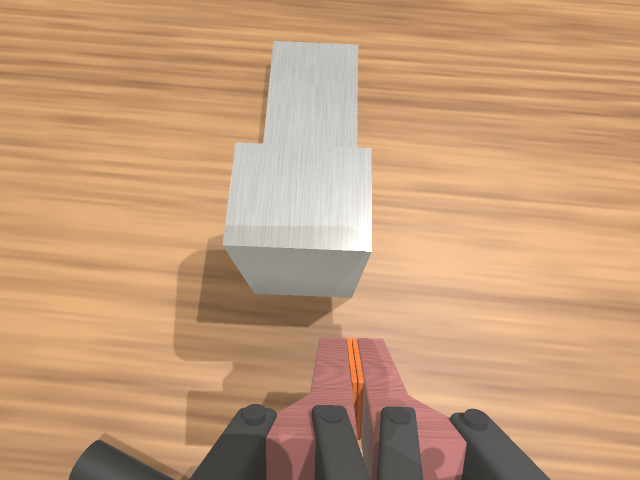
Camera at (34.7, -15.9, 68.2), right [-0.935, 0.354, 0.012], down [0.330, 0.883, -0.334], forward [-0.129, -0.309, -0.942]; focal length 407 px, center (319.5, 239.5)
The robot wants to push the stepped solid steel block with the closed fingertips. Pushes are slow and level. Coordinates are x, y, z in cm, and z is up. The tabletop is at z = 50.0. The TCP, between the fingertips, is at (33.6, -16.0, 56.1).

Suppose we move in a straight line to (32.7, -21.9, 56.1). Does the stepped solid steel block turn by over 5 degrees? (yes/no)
no

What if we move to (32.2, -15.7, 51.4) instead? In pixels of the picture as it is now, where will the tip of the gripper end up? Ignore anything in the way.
(374, 364)

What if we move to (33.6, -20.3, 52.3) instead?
(302, 264)
